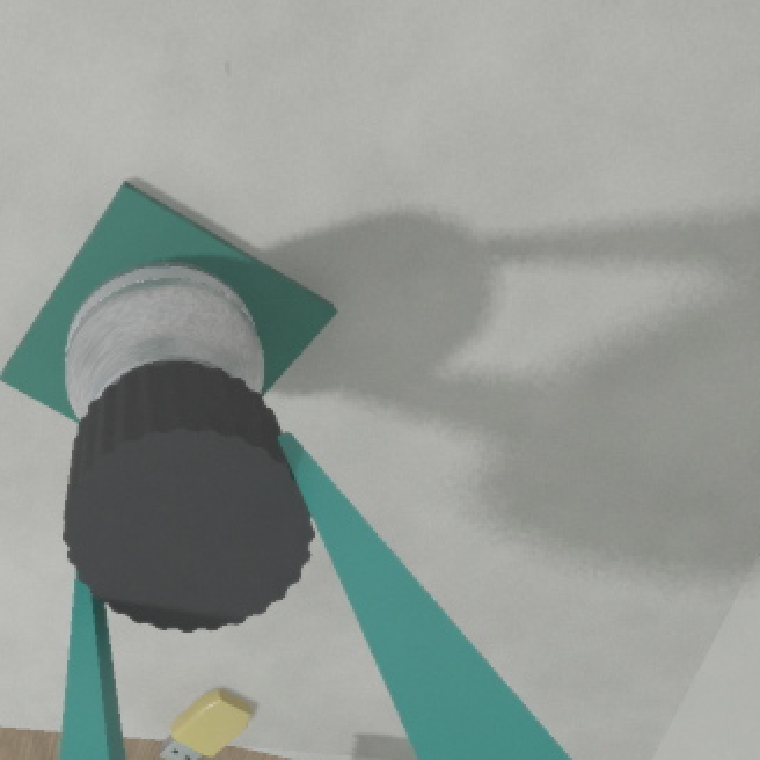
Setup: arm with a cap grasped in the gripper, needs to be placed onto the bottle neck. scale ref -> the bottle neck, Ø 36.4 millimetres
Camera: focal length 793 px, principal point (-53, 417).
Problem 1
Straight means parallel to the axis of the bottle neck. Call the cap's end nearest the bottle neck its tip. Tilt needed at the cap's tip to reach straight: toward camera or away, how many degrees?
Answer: Toward, 5°

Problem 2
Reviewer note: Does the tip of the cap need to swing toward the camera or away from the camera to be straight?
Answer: The tip needs to swing 5° toward the camera.

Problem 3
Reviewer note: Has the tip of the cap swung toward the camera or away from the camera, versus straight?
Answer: The tip has swung 5° away from the camera.
